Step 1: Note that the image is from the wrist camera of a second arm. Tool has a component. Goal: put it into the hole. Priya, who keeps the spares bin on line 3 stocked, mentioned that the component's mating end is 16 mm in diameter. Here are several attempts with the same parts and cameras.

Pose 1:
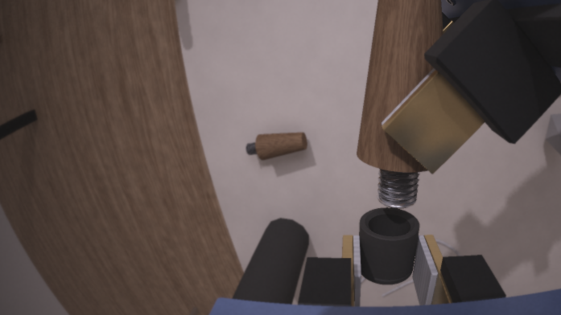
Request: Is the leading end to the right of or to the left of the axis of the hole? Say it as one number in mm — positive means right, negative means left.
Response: +1.9
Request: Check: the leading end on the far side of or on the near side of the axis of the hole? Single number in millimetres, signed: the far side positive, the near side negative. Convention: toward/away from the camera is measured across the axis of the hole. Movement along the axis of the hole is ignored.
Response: +4.6
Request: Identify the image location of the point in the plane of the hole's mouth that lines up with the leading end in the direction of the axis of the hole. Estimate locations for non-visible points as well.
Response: (395, 216)

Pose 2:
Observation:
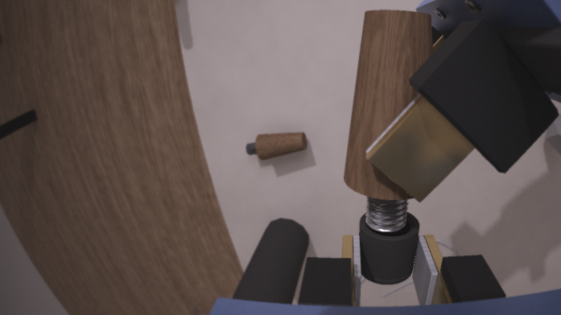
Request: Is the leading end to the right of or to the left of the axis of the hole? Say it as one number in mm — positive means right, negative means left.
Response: -1.5
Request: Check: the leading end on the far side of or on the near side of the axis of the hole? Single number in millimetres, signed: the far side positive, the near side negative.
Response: -1.7
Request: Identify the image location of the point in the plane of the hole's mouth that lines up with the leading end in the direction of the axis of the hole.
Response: (385, 224)

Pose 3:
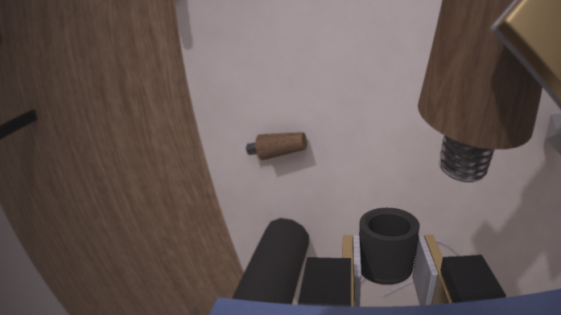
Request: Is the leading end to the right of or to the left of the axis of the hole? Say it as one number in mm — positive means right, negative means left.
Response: +22.5
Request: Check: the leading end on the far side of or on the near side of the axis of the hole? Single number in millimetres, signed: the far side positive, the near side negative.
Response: -13.9
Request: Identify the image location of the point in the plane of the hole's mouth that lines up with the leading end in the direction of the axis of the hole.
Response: (446, 250)

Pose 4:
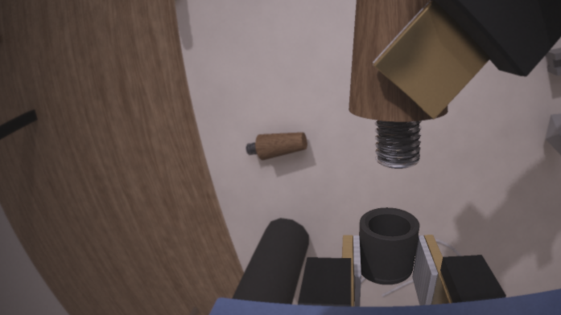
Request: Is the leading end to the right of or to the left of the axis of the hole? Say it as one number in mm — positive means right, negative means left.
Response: +1.0
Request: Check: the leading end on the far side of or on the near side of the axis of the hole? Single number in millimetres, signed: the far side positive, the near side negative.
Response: -2.0
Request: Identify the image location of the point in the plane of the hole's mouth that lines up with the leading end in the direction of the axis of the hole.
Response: (392, 225)

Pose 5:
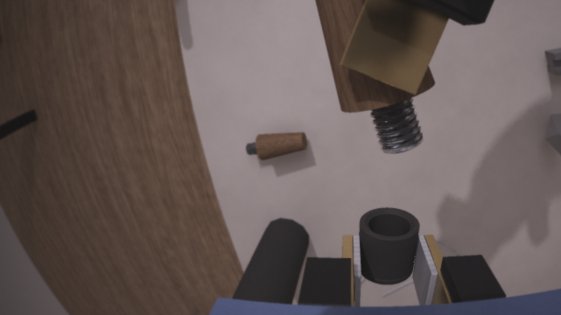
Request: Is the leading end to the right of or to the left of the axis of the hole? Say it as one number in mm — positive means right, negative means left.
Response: +2.3
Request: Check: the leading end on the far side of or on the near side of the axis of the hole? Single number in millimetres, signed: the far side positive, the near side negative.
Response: +0.6
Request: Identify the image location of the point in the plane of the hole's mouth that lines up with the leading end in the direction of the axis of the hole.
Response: (395, 221)
